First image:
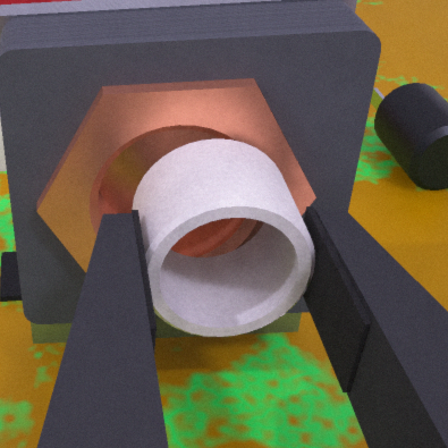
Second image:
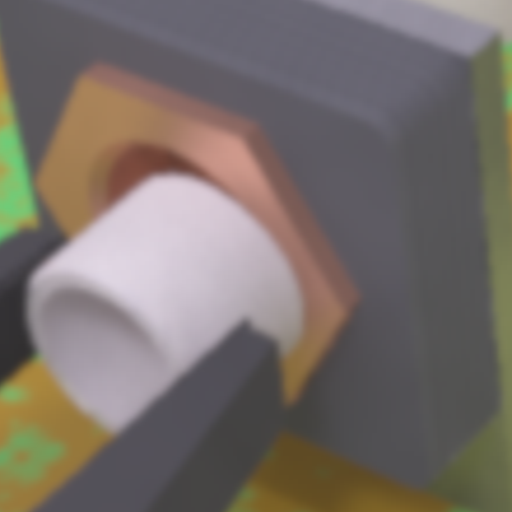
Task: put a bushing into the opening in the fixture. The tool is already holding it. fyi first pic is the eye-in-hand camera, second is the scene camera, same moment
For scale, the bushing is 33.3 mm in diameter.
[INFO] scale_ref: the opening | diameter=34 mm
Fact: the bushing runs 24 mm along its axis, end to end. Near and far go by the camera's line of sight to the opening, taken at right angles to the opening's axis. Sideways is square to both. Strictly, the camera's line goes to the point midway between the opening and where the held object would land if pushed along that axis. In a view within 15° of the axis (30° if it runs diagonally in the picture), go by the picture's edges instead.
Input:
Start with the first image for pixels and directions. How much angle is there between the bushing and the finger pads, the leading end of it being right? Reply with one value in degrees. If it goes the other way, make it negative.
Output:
0
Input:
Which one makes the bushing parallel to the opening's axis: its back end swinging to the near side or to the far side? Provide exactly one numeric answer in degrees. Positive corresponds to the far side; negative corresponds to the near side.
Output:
0
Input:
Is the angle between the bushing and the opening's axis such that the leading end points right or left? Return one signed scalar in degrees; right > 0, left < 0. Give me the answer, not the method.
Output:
0
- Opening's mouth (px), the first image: (175, 204)
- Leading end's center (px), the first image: (208, 208)
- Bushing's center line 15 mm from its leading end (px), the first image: (220, 248)
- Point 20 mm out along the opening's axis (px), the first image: (188, 258)
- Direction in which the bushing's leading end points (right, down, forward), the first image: [-0.01, -0.61, 0.80]
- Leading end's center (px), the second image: (215, 269)
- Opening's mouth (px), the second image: (184, 247)
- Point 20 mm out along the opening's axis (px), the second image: (98, 321)
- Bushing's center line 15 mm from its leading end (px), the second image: (151, 325)
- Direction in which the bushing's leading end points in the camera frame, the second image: [0.56, -0.57, 0.60]
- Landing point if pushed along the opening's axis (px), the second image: (221, 264)
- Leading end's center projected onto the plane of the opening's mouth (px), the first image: (207, 205)
